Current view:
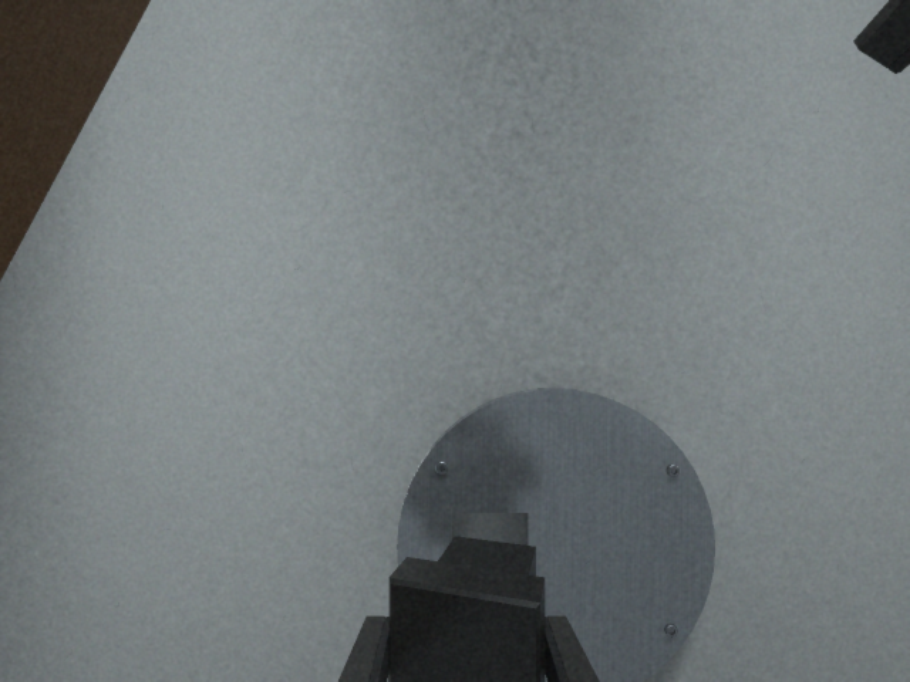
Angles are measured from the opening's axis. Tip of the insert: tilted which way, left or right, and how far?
16° to the right
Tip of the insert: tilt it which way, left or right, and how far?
16° to the left
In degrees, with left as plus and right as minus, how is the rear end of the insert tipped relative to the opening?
+16°
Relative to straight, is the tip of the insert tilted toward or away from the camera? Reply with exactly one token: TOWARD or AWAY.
AWAY
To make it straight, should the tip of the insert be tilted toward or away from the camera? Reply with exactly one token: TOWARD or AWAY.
TOWARD
